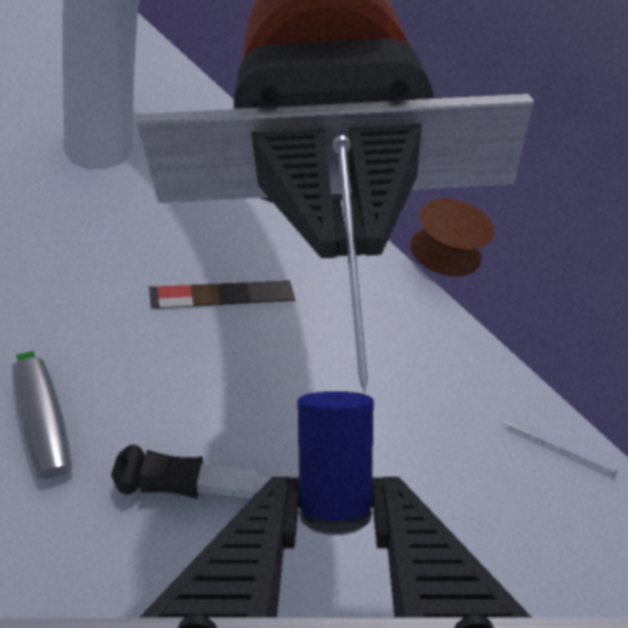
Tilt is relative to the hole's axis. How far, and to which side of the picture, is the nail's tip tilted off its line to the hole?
4.8° to the right

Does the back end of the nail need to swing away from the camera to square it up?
No

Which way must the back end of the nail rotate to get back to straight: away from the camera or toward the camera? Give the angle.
Toward the camera, 33.9°

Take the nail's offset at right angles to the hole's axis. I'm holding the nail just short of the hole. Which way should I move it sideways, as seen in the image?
Left.

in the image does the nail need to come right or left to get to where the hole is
left
